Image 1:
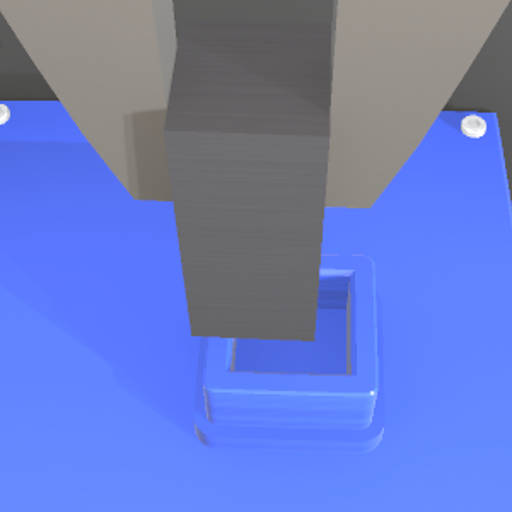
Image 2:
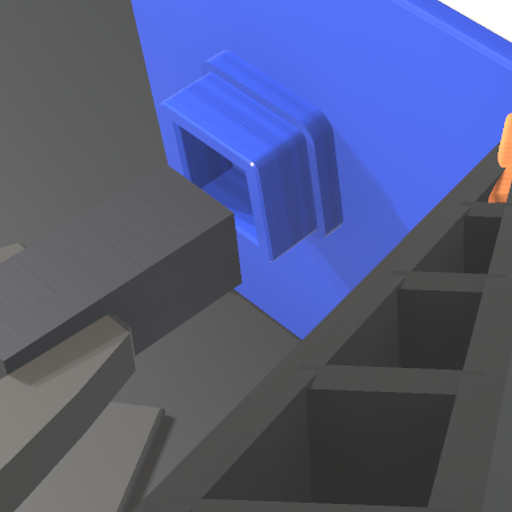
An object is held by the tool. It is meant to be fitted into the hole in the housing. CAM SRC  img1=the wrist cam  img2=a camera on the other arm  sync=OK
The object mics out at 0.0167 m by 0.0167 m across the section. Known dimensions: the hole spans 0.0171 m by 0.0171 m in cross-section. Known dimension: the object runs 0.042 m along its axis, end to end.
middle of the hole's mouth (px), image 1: (292,319)
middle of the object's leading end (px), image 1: (256,286)
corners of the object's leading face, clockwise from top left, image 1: (202,235), (316,240), (314,341), (191,336)
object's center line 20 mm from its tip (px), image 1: (254,200)
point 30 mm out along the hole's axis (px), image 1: (296,183)
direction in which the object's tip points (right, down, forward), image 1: [0.00, 0.61, 0.79]
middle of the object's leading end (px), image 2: (204,224)
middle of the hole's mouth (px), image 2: (215,184)
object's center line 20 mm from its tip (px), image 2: (104,288)
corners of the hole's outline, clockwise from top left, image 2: (175,125), (243,172), (255,242), (190,195)
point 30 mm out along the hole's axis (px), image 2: (68,284)
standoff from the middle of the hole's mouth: 7 mm
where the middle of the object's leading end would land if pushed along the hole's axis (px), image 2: (236,201)
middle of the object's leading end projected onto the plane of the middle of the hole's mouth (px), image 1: (256,314)
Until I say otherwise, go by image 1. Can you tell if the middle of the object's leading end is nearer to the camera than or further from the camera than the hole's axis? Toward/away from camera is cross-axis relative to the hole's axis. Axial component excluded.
further
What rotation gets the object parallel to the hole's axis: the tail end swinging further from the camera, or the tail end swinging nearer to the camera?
further
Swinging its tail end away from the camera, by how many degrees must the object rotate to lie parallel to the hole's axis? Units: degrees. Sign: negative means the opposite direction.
+3.0
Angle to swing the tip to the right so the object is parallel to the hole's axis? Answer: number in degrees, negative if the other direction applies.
0.0
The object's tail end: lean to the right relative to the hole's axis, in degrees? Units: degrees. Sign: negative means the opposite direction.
0.0
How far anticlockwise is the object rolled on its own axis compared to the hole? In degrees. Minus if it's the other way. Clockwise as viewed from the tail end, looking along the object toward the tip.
-0.5
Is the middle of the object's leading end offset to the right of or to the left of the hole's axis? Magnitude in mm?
5 mm left
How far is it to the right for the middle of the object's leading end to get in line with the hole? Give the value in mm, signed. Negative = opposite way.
+5
